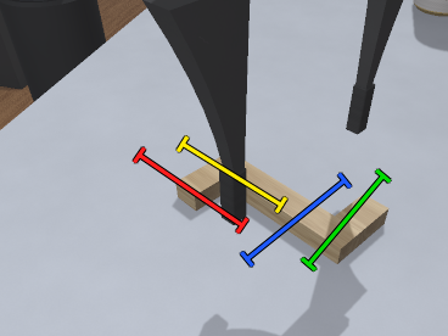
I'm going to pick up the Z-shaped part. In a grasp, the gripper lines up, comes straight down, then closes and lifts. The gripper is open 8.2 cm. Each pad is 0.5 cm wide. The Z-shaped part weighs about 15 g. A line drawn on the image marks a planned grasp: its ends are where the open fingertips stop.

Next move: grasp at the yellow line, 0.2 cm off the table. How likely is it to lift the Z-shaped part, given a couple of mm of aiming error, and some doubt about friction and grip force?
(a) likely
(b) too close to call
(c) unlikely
c
